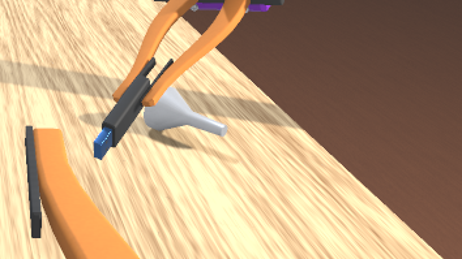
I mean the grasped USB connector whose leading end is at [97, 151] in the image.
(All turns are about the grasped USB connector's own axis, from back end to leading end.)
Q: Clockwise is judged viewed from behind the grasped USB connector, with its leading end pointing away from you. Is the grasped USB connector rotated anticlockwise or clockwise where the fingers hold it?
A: anticlockwise
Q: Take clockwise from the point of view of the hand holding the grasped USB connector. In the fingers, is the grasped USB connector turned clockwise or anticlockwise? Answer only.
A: anticlockwise
